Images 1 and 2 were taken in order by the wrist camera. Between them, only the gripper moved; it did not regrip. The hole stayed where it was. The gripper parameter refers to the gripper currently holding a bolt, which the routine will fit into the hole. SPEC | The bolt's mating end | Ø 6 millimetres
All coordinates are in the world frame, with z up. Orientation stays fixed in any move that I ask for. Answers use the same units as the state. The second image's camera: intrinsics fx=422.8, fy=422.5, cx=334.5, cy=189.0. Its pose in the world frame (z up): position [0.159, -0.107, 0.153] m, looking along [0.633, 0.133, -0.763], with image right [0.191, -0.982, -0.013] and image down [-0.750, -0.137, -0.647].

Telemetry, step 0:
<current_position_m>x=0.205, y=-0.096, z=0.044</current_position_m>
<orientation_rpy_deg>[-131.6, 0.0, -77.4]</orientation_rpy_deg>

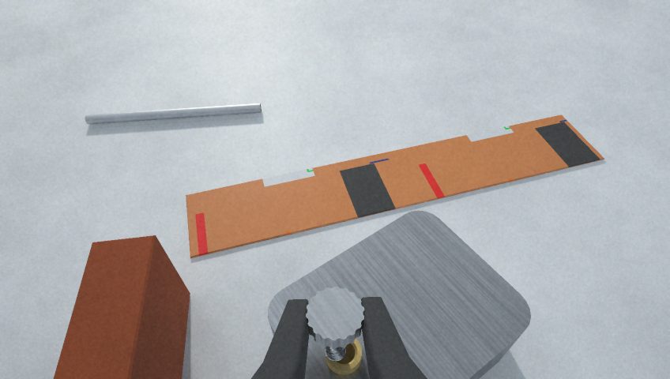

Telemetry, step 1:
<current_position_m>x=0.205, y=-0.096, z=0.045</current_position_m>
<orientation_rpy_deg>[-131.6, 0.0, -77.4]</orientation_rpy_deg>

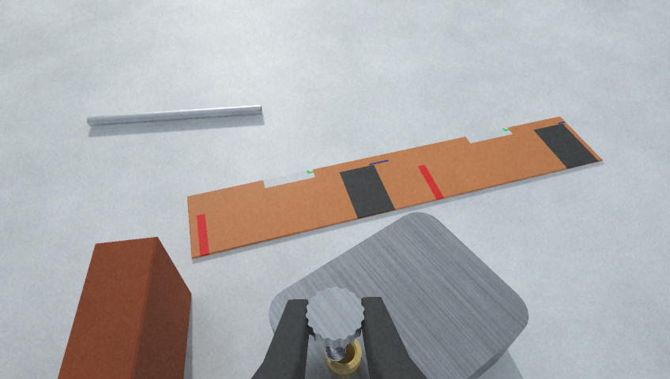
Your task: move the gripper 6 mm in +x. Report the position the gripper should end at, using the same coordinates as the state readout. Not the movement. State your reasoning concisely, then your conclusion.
Now at x=0.205, y=-0.096, z=0.045
Move by x=0.006, y=0.000, z=0.000
x: 0.205 + 0.006 = 0.211
y: -0.096 + 0.000 = -0.096
z: 0.045 + 0.000 = 0.045
Answer: x=0.211, y=-0.096, z=0.045

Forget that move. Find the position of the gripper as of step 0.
x=0.205, y=-0.096, z=0.044

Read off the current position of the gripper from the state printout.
x=0.205, y=-0.096, z=0.045
